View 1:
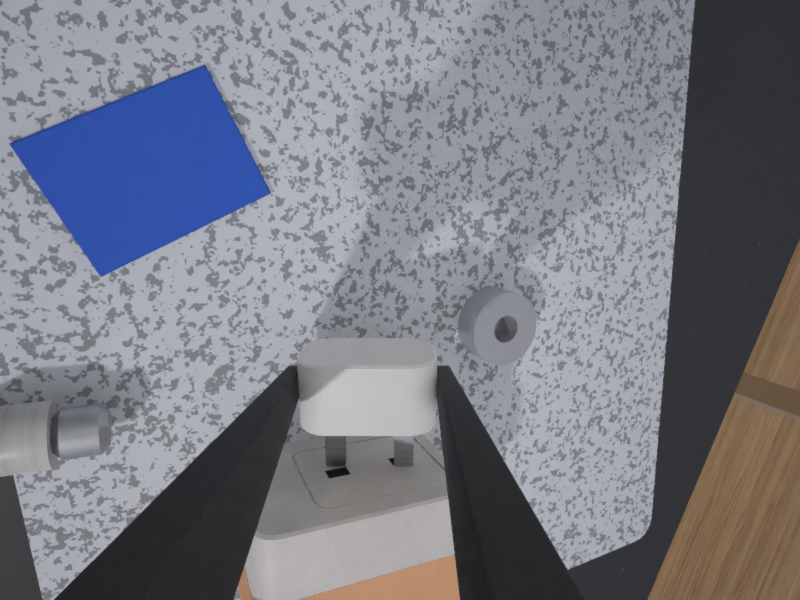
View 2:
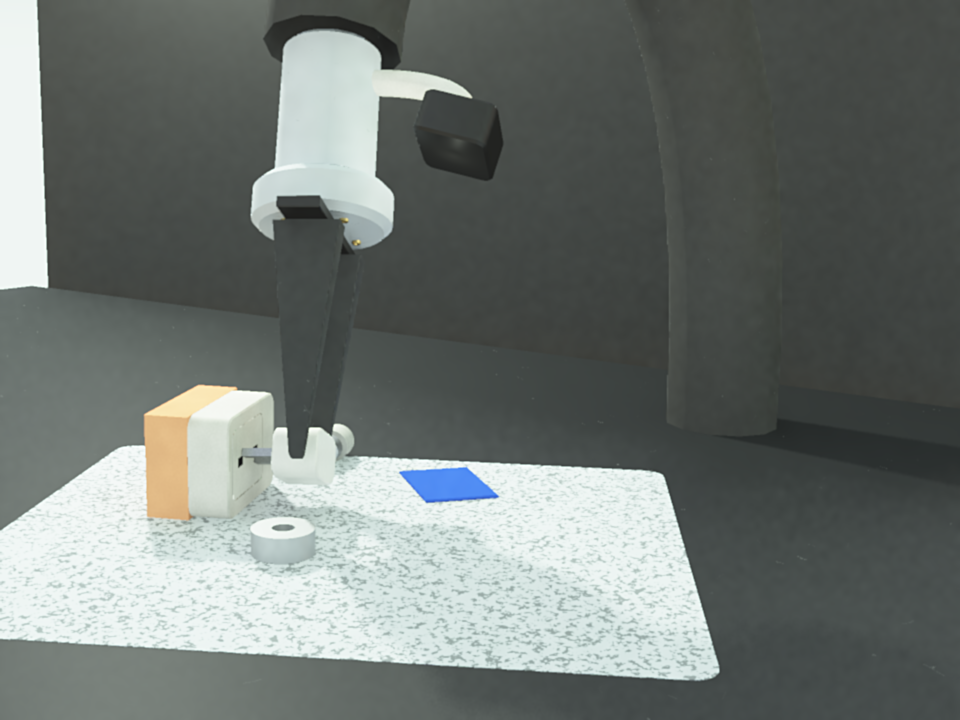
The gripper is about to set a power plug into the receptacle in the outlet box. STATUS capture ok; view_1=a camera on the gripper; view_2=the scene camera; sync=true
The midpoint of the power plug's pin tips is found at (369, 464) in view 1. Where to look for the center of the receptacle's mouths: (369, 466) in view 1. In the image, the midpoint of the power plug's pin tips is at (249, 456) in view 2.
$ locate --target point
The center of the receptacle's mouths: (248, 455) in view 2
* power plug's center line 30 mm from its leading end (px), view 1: (368, 379)
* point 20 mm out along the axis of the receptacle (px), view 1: (371, 409)
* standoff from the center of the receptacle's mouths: 1 mm
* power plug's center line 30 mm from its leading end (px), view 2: (307, 456)
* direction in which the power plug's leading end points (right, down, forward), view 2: [-1.00, 0.00, 0.09]

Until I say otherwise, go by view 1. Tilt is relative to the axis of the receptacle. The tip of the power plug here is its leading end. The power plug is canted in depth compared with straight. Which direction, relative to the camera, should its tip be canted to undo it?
Toward the camera

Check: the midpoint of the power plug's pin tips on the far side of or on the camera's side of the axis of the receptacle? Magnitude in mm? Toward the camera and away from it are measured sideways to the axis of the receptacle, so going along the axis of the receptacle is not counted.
0 mm

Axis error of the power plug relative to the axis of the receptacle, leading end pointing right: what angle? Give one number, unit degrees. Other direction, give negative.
+2

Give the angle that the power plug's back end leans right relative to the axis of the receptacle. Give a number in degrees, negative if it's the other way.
-2
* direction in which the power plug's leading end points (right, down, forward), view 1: [0.00, 0.96, 0.27]

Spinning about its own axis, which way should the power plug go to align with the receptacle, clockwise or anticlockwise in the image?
It should go anticlockwise.

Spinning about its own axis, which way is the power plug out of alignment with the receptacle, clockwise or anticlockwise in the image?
It's out clockwise.
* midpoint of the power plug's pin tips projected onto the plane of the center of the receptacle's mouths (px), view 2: (247, 456)
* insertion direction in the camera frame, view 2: [-0.99, -0.06, 0.14]
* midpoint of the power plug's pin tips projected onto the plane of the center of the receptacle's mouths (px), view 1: (369, 466)
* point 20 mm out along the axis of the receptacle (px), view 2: (286, 458)
